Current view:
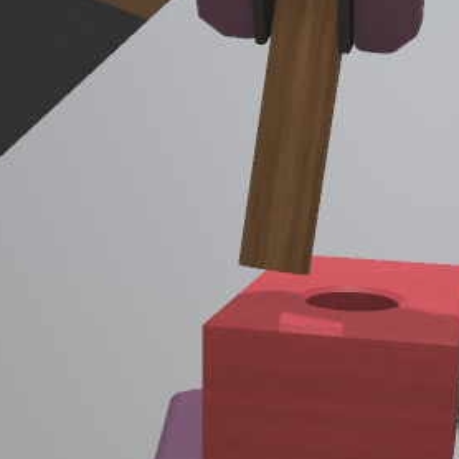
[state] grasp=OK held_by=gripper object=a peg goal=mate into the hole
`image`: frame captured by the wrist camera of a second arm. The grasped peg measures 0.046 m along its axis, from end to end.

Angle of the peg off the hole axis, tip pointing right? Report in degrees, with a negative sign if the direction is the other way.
-7
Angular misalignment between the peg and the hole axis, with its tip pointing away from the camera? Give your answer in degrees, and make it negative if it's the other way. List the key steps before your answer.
If it were straight, the peg would be seen about 78° from end-on
It's seen about 88° from end-on
Its back end leans 88 - 78 = 10° away from the camera, so its tip points toward the camera
So: -10
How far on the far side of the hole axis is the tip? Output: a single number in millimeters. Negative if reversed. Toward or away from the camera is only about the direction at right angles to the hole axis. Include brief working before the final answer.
Tip at [273, 269], hole at [352, 297]
Gap along the axis ≈ 2.9 mm
Pushed straight in, it lands at [273, 297]
Its miss has a component of 1.6 px toward the camera
Scale that way ≈ 2.3 px/mm
Offset = 1.6 / 2.3 = 0.7 mm
So: -0.7
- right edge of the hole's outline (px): [399, 299]
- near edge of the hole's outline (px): [353, 309]
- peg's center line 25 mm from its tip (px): [309, 22]
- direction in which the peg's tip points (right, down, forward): [-0.15, 0.98, 0.10]
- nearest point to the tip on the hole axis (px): [353, 270]
